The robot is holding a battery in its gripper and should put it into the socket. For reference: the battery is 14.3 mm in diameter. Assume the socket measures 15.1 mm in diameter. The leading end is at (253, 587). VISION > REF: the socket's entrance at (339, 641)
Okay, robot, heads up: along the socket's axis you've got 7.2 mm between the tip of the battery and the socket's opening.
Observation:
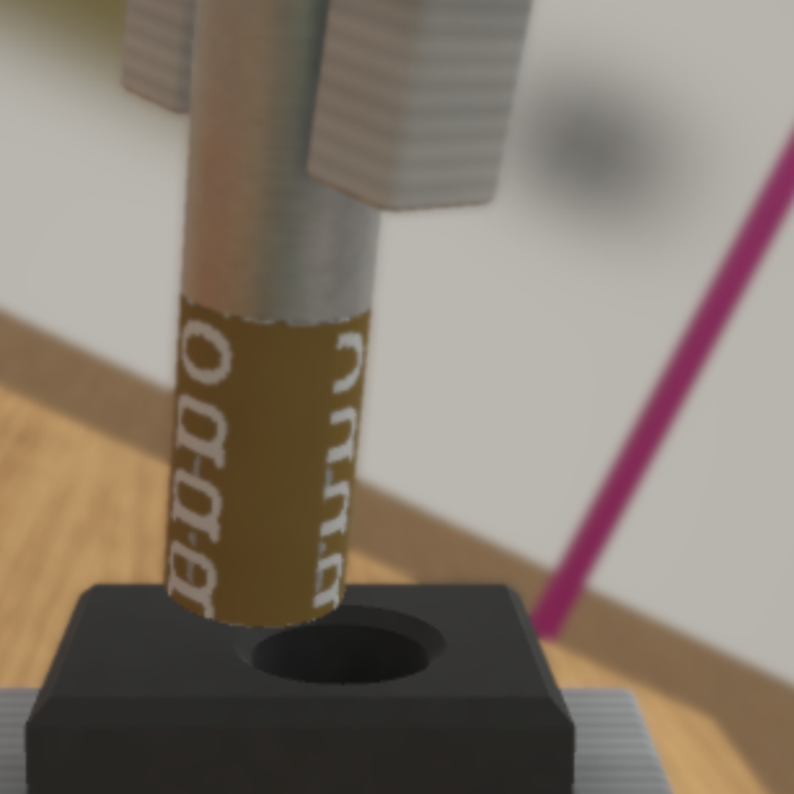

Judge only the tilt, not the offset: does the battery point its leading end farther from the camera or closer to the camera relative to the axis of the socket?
Farther
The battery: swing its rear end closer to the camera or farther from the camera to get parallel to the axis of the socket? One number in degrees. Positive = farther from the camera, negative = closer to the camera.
6
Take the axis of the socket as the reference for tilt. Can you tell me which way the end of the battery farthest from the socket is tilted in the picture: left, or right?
Right
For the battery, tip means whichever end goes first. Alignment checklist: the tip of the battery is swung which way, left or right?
left
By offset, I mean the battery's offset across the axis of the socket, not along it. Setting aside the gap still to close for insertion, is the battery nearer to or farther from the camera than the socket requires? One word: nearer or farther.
nearer
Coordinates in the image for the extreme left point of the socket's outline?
(250, 641)
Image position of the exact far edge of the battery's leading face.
(257, 549)
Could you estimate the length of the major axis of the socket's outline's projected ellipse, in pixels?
179 px
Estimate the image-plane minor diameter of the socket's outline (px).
68 px
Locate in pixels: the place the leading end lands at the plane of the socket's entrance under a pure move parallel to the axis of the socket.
(254, 673)
